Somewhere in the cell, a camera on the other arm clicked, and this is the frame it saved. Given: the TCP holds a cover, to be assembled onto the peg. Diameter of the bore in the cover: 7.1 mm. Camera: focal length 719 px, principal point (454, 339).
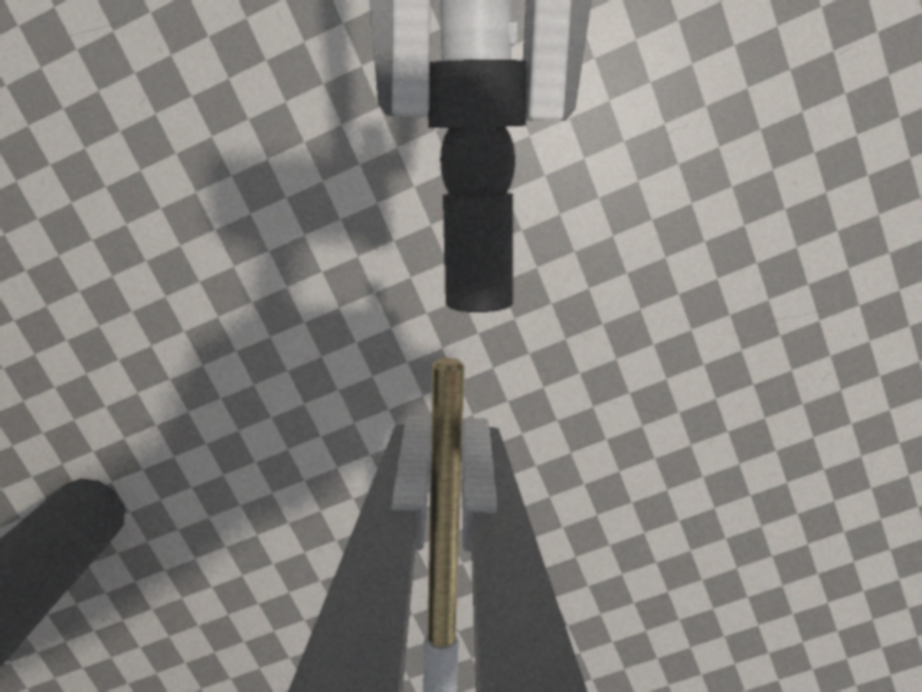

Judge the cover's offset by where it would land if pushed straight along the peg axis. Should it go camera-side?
No.
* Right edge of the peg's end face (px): (460, 361)
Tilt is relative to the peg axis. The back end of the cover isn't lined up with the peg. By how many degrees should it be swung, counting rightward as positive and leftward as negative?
+3°
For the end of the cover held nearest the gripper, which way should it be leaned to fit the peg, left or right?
right
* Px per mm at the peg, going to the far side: 1.6
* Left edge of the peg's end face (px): (436, 361)
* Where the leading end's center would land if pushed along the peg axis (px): (475, 400)
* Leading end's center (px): (479, 304)
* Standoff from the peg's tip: 17.1 mm
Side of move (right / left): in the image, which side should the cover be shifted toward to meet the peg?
Left
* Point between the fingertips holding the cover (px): (475, 118)
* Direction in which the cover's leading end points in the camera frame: [0.02, 0.96, 0.29]
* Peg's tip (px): (448, 361)
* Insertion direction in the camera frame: [-0.03, 0.96, 0.28]
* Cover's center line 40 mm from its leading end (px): (476, 44)
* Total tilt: 3 deg
